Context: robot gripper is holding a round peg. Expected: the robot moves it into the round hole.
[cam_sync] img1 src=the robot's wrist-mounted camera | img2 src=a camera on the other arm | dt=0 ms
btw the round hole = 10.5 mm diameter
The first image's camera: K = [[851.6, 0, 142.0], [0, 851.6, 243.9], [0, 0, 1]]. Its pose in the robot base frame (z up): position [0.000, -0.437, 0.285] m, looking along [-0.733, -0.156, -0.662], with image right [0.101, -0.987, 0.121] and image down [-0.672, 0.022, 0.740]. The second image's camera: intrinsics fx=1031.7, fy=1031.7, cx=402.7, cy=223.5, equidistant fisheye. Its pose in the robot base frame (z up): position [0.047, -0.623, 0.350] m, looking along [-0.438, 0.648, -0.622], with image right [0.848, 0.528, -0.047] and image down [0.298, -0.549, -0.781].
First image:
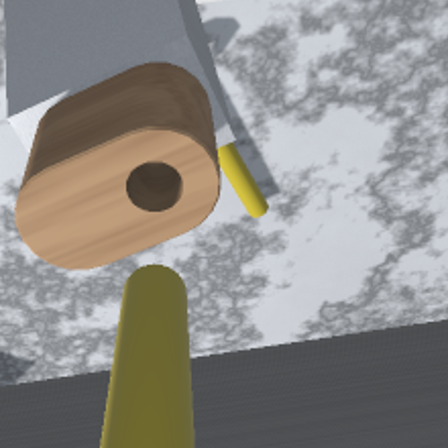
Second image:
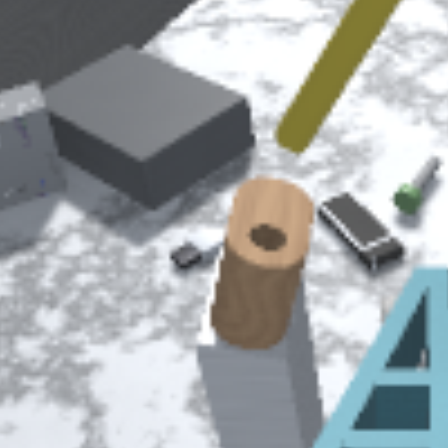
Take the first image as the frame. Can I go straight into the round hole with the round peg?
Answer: No. Tilt the round peg's back end 15° to the far side, pivoting on its tip. Then push it straight in.
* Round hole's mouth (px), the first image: (154,187)
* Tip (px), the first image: (154,294)
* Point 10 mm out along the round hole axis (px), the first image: (154,214)
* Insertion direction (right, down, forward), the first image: [0.01, -0.53, 0.85]
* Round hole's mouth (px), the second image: (267,237)
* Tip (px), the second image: (290,139)
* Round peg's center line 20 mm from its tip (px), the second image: (325,84)
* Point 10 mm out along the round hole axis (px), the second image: (274,209)
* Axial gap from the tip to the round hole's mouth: 33 mm
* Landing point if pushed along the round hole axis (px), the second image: (267,237)
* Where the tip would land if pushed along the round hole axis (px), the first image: (154,187)
